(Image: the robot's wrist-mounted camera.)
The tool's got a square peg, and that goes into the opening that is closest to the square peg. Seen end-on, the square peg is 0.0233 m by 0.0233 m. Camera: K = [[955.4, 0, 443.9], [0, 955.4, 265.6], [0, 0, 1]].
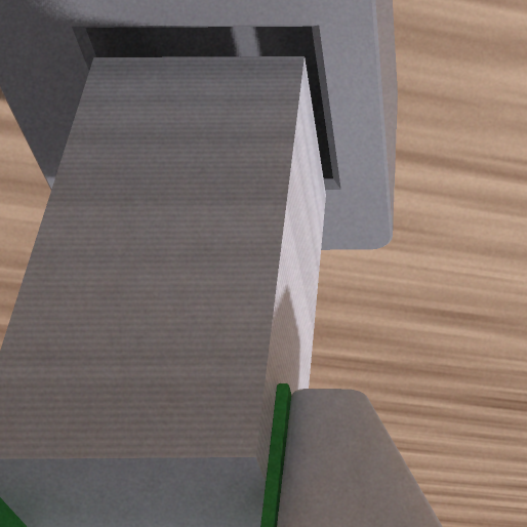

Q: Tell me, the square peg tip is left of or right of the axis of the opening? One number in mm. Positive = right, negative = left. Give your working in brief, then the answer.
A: Tip at [219, 131], opening at [218, 115]
Gap along the axis ≈ 2.0 mm
Pushed straight in, it lands at [221, 120]
Its miss has a component of 3.5 px right
Scale that way ≈ 8.53 px/mm
Offset = 3.5 / 8.53 = 0.4 mm
Answer: 0.4
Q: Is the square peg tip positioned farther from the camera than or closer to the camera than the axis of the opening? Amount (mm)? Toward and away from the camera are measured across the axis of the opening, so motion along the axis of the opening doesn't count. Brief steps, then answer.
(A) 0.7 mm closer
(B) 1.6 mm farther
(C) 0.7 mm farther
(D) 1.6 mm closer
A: Tip at [219, 131], opening at [218, 115]
Gap along the axis ≈ 2.0 mm
Pushed straight in, it lands at [221, 120]
Its miss has a component of 4.1 px farther from the camera
Scale that way ≈ 5.8 px/mm
Offset = 4.1 / 5.8 = 0.7 mm
Answer: C
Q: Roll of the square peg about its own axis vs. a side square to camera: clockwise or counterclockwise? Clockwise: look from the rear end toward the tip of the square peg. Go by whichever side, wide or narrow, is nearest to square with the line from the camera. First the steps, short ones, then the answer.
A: Across its tip, its midline runs from [122, 132] to [316, 131]
Square to the camera, that would run from [118, 110] to [314, 152]
So it's rolled about 18° counterclockwise
Answer: counterclockwise
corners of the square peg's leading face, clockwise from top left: [93, 57], [304, 56], [325, 195], [146, 196]
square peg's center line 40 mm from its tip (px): [162, 432]
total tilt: 0 degrees
